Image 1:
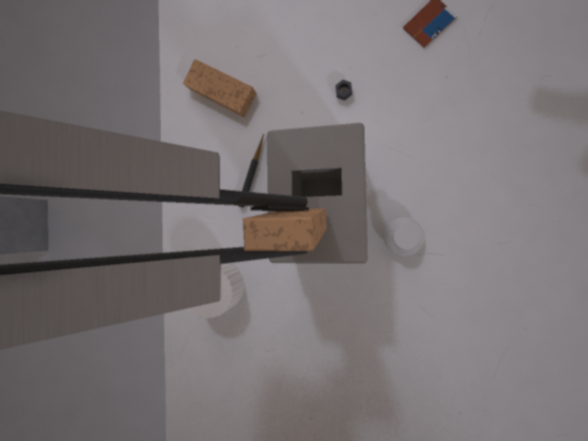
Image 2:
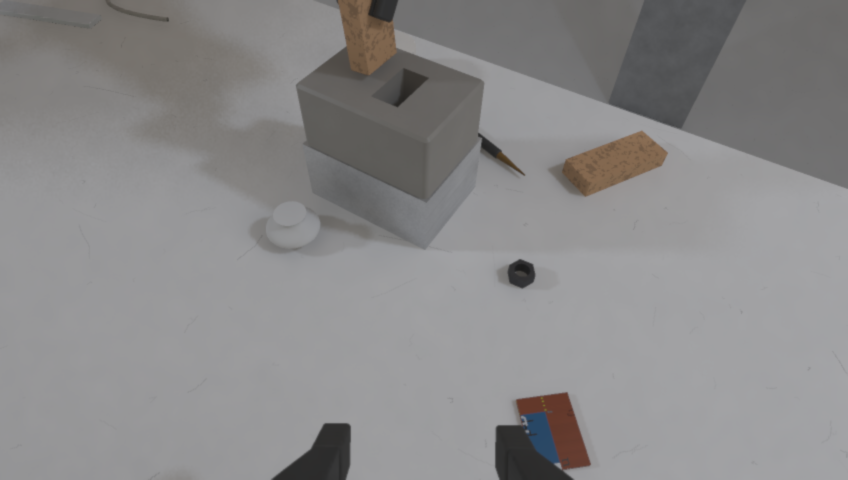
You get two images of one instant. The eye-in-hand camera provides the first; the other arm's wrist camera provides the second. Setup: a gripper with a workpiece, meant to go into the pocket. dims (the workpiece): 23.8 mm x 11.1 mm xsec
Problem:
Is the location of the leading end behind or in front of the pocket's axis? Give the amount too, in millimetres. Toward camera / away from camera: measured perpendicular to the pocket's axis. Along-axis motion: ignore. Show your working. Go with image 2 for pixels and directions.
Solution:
Leading end at (374, 62), pocket at (400, 86)
Gap along the axis ≈ 2.7 mm
Pushed straight in, it lands at (374, 67)
Its miss has a component of 20.3 px away from the viewer
Scale that way ≈ 1.19 px/mm
Offset = 20.3 / 1.19 = 17.1 mm
Final answer: 17.1 mm behind
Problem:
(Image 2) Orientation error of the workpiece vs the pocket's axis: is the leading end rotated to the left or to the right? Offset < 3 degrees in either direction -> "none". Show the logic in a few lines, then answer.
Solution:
Leading end at (374, 62)
20 mm back along its center line: (368, 23)
If it were straight, that would be at (372, 24)
The difference has a component of 3.6 px to the left
At about 2.12 px/mm, that's 3.6 / 2.12 = 1.7 mm
Its top leans asin(1.7 / 20) = 5° that way, so its leading end points to the right
Final answer: Right
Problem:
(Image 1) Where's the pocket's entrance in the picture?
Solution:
(316, 182)
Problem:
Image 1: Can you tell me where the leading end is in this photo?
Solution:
(304, 218)
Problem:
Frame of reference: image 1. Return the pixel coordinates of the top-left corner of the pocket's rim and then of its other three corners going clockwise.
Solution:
(291, 170), (341, 167), (342, 195), (291, 197)
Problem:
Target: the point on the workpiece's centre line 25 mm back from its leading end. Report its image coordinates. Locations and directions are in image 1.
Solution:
(296, 223)
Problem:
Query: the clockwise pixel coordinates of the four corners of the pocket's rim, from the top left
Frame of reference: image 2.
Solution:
(370, 96), (403, 67), (429, 77), (397, 107)
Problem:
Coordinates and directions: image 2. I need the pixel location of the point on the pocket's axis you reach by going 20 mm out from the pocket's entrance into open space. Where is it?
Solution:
(399, 49)
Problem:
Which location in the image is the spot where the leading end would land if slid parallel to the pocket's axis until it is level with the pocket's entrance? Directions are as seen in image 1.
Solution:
(305, 219)
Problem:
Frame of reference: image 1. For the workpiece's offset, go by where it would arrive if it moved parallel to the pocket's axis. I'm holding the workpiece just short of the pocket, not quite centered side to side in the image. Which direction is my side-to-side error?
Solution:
Leftward.
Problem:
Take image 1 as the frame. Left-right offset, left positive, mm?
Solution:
6.2 mm
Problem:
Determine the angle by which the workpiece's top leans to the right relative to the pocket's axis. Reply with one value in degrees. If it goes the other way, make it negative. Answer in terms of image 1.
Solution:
0
